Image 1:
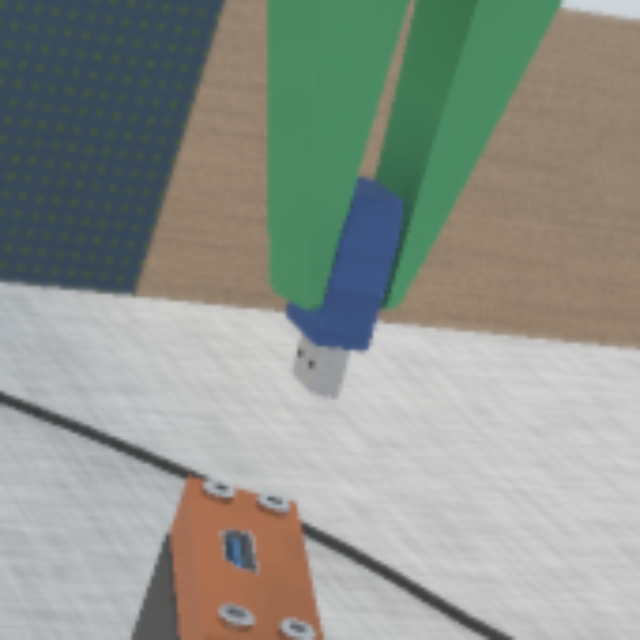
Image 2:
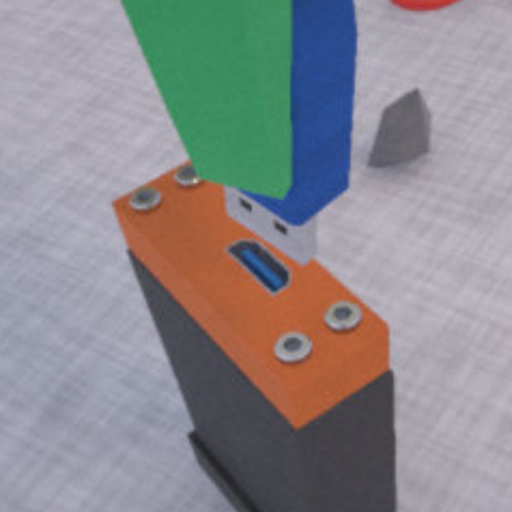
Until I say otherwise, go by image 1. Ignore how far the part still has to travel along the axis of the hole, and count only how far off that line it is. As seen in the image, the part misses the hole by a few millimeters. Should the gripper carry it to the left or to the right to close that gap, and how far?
To the left, 2 mm

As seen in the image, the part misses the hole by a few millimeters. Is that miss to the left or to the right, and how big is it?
To the right, 2 mm

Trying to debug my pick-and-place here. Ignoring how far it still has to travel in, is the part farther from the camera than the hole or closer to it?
Farther

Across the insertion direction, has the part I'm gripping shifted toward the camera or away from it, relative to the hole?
It has shifted away from the camera.

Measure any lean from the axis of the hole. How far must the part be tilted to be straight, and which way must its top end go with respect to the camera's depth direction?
5 degrees, top end toward the camera

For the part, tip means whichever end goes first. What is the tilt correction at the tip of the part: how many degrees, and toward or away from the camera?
5° away from the camera

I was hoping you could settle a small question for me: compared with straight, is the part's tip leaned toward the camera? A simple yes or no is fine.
Yes

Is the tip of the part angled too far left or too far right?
Too far right

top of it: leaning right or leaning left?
left

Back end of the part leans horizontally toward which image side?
Left
